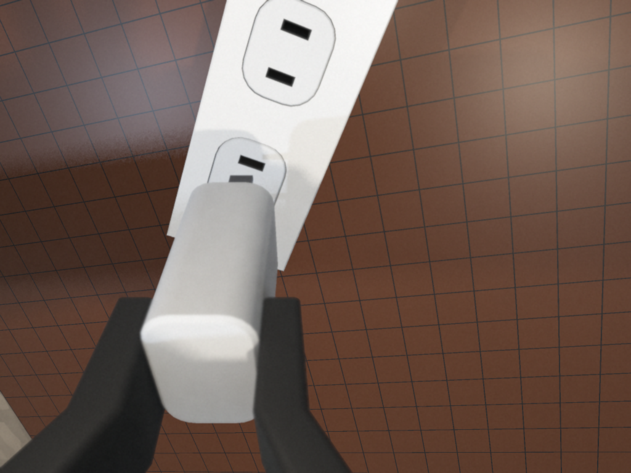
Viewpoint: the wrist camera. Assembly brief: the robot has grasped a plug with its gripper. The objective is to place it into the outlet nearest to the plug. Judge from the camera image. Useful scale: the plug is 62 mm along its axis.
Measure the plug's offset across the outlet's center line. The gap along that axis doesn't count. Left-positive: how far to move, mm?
0.7 mm

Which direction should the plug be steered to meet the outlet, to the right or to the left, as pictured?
It should be steered to the left.

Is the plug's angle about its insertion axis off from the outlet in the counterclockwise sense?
Yes.

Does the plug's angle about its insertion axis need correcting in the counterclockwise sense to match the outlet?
No.

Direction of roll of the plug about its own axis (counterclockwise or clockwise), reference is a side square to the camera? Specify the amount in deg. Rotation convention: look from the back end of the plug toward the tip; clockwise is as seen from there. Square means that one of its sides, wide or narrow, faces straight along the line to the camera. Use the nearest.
15° counterclockwise

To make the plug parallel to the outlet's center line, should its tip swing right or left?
right

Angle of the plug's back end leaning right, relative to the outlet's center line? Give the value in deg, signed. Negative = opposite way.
+3

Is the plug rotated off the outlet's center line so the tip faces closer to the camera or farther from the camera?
closer

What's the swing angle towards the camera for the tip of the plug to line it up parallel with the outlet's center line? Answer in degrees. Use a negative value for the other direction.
-5

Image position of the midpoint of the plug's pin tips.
(243, 195)

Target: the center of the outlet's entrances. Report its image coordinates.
(245, 181)

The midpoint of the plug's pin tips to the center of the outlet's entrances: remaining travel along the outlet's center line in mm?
8.9 mm

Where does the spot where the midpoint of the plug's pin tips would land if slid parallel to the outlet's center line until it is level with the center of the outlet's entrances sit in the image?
(247, 182)
